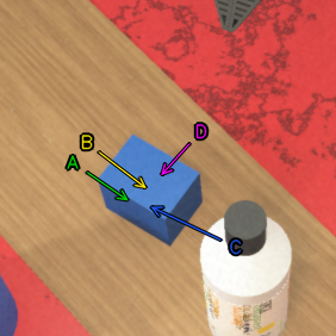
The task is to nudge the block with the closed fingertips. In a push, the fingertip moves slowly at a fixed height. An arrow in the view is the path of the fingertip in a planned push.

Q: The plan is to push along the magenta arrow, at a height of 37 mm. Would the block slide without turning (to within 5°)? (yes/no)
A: yes
